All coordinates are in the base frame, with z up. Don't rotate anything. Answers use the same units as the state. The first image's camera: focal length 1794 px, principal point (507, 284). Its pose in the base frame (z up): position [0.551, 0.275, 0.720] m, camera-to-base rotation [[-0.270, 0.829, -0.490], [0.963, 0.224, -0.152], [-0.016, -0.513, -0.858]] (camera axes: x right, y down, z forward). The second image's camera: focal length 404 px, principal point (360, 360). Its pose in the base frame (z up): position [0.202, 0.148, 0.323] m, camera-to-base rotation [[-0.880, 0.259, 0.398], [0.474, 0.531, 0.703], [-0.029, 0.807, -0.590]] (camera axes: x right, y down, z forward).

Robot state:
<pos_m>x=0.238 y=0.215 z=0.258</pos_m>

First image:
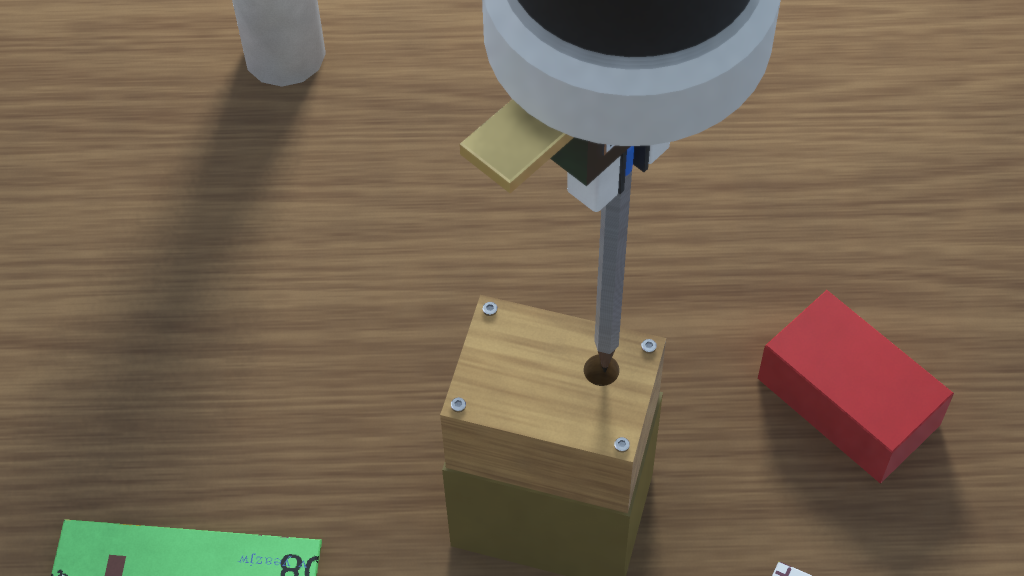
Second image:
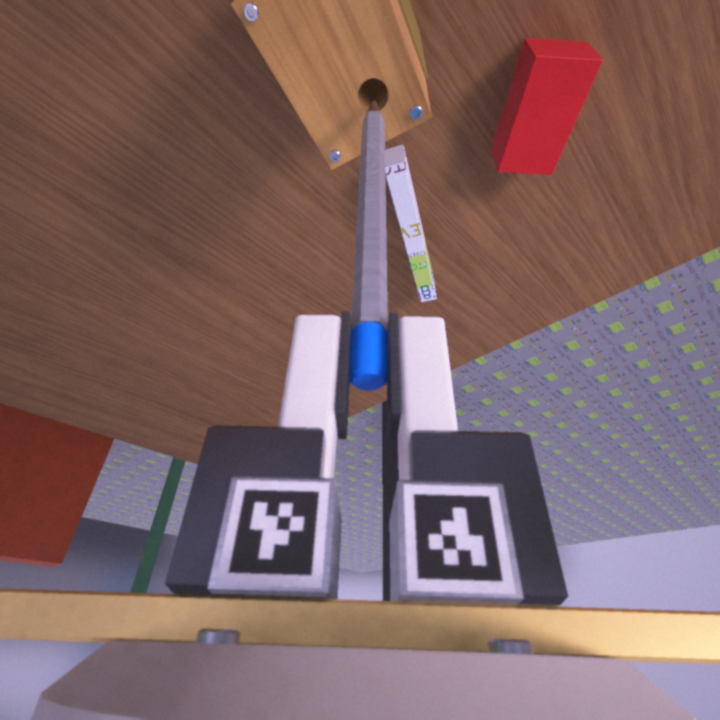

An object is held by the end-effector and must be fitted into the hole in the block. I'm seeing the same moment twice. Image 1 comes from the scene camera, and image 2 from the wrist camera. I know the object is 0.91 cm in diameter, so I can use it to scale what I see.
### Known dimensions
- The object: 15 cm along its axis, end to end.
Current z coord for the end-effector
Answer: 0.258
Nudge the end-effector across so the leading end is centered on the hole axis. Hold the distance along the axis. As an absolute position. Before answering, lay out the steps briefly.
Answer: Now at x=0.238 y=0.215 z=0.258
Move by x=0.000 y=-0.001 z=0.000
x: 0.238 + 0.000 = 0.238
y: 0.215 - 0.001 = 0.214
z: 0.258 + 0.000 = 0.258
=> x=0.238 y=0.214 z=0.258
